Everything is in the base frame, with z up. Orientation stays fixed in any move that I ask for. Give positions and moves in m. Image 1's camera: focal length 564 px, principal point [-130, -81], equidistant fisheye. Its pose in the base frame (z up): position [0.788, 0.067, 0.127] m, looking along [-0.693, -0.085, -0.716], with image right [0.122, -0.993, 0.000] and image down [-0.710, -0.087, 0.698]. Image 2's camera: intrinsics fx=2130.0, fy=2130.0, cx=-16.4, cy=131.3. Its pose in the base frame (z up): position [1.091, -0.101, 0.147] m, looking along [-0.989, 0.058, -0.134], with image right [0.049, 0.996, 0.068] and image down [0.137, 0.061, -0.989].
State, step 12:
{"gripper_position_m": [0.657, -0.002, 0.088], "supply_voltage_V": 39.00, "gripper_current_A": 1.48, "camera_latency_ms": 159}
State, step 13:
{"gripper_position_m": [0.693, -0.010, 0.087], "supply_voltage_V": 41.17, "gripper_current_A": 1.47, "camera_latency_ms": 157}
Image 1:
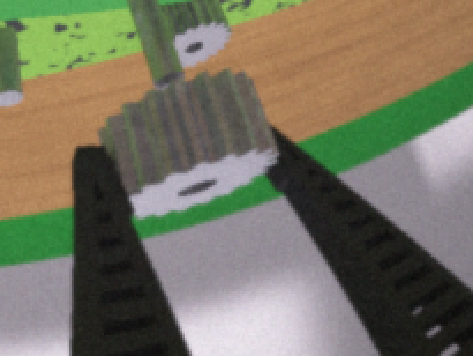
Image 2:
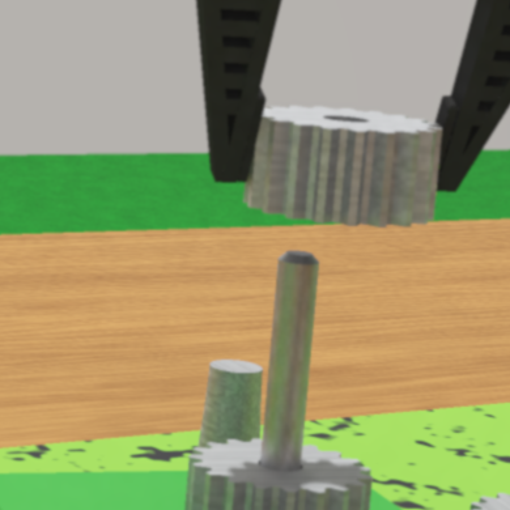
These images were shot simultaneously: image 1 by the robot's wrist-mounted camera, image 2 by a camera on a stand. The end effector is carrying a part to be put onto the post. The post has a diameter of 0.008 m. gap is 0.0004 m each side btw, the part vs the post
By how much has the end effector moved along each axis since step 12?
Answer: [0.036, -0.008, -0.001]
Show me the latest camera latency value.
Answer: 157 ms
